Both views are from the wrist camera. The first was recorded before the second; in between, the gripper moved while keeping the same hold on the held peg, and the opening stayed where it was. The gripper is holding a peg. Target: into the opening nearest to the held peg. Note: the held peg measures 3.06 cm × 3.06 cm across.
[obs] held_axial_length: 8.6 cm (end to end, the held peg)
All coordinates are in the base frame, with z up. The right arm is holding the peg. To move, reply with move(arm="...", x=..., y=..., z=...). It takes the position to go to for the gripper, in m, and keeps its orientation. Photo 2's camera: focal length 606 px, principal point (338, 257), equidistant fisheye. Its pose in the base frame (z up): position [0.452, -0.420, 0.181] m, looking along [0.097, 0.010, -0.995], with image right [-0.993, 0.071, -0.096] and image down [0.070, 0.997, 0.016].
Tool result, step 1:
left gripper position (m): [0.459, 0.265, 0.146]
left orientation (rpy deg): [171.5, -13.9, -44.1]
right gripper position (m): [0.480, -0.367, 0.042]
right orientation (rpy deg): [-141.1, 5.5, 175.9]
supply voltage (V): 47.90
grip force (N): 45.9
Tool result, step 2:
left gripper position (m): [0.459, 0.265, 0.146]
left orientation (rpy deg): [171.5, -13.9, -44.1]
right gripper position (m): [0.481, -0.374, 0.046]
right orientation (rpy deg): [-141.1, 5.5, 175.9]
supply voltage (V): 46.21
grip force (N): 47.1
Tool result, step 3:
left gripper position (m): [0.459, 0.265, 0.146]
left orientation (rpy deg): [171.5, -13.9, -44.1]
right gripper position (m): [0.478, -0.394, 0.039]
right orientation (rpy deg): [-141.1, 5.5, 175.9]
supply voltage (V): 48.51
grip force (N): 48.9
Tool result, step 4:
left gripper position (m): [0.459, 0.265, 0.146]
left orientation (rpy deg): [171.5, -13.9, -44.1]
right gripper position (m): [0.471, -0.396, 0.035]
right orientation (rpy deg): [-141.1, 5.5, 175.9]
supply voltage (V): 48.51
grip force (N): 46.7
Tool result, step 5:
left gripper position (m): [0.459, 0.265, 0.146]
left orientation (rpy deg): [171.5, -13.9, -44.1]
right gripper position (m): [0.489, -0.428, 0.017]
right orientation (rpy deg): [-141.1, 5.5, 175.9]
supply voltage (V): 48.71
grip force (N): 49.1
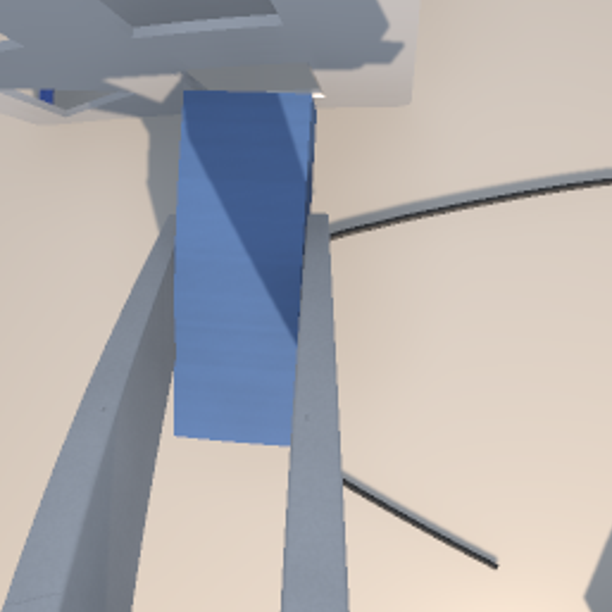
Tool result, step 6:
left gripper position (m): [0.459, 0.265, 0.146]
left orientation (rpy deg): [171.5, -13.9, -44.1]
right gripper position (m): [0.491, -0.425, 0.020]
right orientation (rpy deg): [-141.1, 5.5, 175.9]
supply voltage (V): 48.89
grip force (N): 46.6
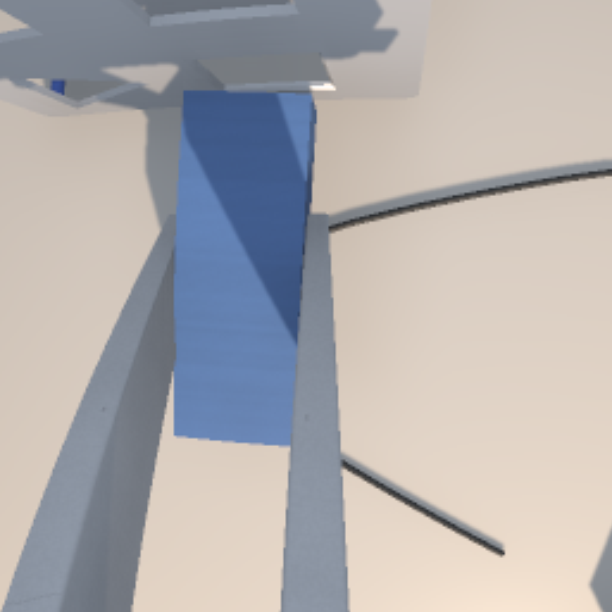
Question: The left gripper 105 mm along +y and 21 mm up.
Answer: move(arm="left", x=0.459, y=0.370, z=0.167)
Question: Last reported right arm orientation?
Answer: [-141.1, 5.5, 175.9]
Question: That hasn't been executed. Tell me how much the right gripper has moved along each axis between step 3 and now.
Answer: [0.013, -0.031, -0.019]
